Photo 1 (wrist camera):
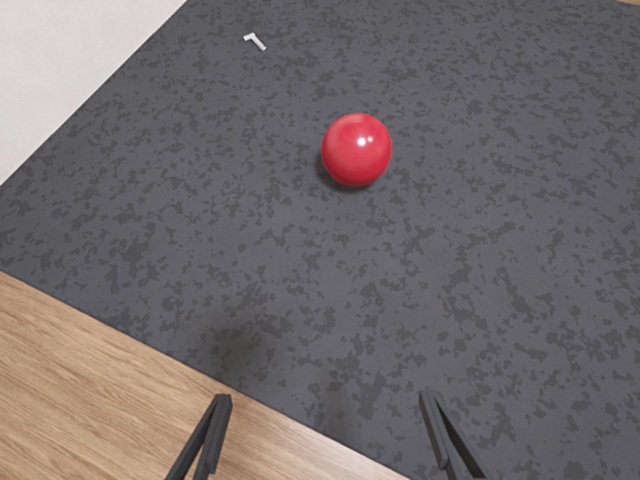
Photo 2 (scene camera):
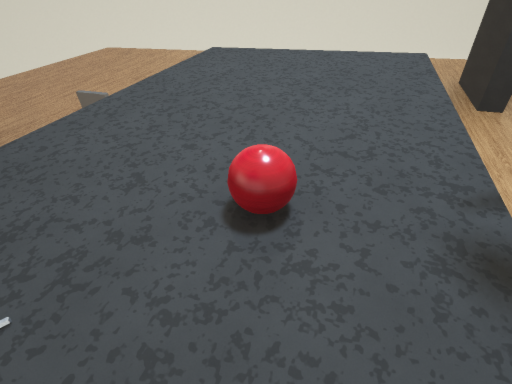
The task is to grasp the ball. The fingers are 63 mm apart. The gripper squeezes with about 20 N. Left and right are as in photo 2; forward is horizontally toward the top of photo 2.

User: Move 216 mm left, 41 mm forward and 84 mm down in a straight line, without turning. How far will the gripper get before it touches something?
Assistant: About 205 mm
